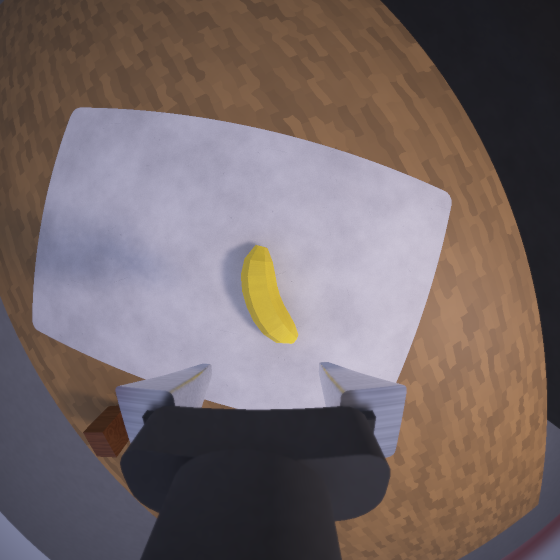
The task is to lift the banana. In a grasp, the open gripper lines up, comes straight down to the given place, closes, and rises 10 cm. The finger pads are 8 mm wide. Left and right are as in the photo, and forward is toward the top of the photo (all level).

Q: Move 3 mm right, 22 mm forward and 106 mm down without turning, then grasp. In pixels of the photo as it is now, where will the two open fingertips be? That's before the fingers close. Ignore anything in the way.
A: (240, 297) and (307, 296)

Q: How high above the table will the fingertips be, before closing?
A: 10 mm

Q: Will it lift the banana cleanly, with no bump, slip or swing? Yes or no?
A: Yes
